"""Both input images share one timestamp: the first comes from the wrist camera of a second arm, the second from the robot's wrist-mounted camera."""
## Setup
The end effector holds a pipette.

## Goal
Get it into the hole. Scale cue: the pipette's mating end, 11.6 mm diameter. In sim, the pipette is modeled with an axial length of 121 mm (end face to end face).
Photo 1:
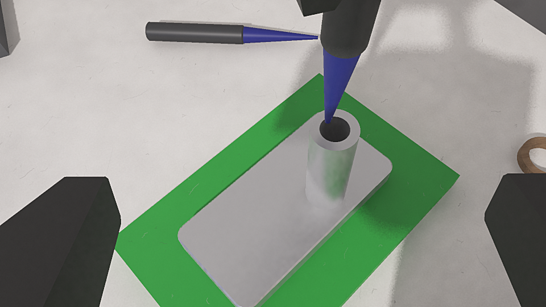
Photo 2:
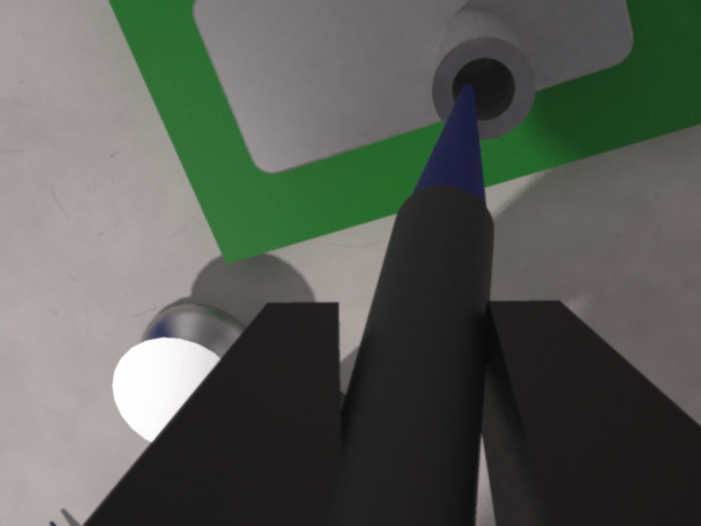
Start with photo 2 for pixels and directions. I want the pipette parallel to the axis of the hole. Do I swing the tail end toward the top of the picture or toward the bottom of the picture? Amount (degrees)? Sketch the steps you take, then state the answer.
Tip at [467, 90]
50 mm back along its center line: [445, 220]
If it were straight, that would be at [473, 166]
The difference has a component of 56.7 px toward the bottom of the picture
At about 7.18 px/mm, that's 56.7 / 7.18 = 7.9 mm
Its tail end leans asin(7.9 / 50) = 9° that way, so its tip points toward the top of the picture
=> up, 9°

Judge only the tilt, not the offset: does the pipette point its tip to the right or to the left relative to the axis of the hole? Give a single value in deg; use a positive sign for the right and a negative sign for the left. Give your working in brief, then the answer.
Tip at [467, 90]
50 mm back along its center line: [445, 220]
If it were straight, that would be at [473, 166]
The difference has a component of 24.8 px to the left
At about 7.6 px/mm, that's 24.8 / 7.6 = 3.3 mm
Its tail end leans asin(3.3 / 50) = 4° that way, so its tip points to the right
=> 4

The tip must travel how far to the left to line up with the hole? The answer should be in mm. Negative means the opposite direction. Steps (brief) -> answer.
Tip at [467, 90], hole at [483, 89]
Gap along the axis ≈ 6.3 mm
Pushed straight in, it lands at [467, 84]
Its miss has a component of 16.3 px to the left
Scale that way ≈ 5.15 px/mm
Offset = 16.3 / 5.15 = 3.2 mm
=> -3.2

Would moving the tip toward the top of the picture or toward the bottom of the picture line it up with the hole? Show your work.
Tip at [467, 90], hole at [483, 89]
Gap along the axis ≈ 6.3 mm
Pushed straight in, it lands at [467, 84]
Its miss has a component of 5.3 px toward the top of the picture
Scale that way ≈ 5.14 px/mm
Offset = 5.3 / 5.14 = 1.0 mm
=> down
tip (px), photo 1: [327, 120]
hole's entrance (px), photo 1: [334, 129]
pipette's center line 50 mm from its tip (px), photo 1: [343, 43]
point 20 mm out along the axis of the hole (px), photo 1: [339, 97]
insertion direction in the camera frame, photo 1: [0.04, 0.51, 0.86]
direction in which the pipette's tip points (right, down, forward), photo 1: [0.03, 0.36, 0.93]
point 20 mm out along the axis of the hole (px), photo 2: [487, 112]
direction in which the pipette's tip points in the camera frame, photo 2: [0.19, -0.54, 0.82]
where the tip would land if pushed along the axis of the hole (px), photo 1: [326, 130]
